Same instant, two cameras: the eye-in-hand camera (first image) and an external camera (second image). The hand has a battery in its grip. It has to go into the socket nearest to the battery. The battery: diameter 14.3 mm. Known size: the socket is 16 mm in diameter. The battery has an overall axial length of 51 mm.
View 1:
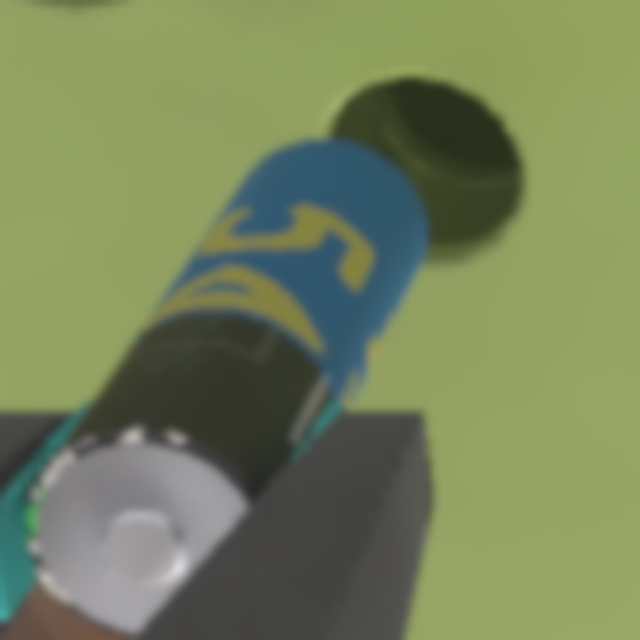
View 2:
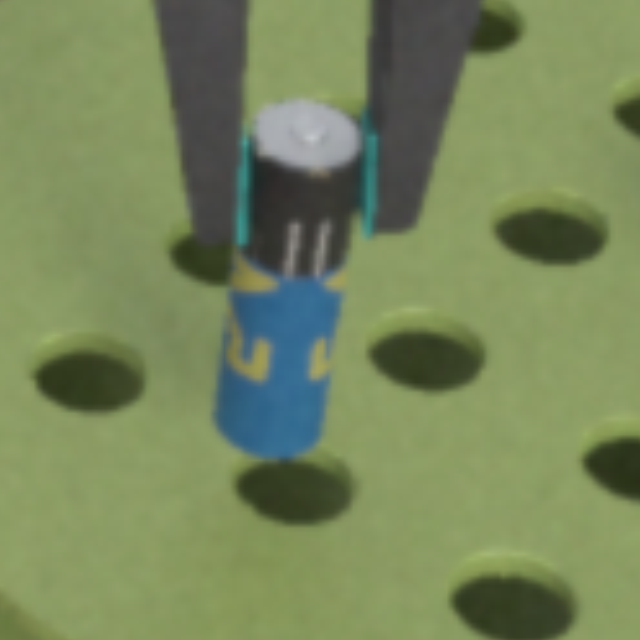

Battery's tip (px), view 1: [331, 225]
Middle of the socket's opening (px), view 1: [419, 172]
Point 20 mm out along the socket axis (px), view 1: [354, 272]
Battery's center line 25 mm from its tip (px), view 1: [250, 365]
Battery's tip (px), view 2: [267, 422]
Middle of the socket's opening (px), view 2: [293, 480]
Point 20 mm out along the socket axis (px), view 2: [303, 370]
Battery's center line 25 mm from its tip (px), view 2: [287, 282]
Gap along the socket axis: 11 mm
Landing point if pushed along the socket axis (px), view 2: [262, 481]
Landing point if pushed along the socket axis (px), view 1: [367, 173]
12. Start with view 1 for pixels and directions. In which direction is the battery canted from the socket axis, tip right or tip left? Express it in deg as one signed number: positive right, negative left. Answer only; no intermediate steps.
-3
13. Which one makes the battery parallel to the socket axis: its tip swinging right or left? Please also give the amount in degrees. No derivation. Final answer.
3° right
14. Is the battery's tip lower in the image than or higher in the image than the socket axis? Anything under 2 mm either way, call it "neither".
neither
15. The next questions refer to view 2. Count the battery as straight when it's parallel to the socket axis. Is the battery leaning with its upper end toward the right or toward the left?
Its upper end is leaning toward the right.
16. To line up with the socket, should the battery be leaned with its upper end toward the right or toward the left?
Its upper end should be leaned toward the left.
